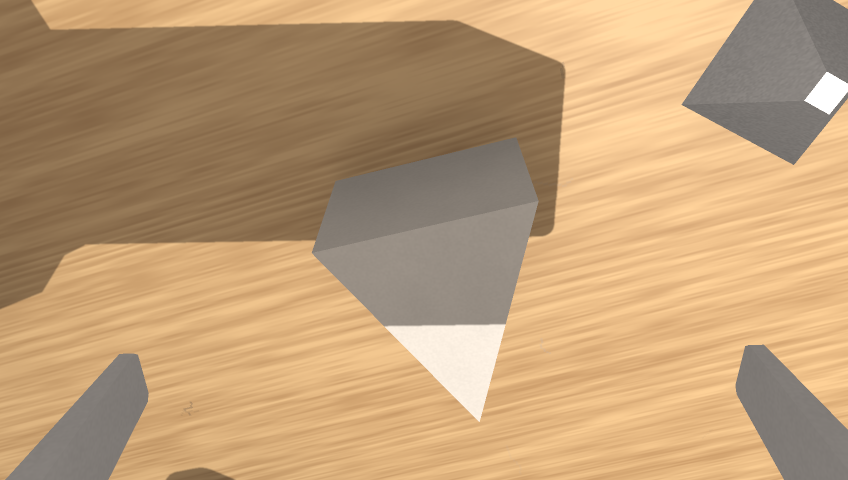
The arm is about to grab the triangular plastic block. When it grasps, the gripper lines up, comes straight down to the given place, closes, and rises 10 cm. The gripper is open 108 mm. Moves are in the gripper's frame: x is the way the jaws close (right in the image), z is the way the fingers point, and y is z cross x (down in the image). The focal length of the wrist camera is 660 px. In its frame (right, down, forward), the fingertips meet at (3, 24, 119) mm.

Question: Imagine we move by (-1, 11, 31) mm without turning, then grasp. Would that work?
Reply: No.

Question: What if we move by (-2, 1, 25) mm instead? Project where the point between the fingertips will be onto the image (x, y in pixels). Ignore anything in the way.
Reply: (428, 300)
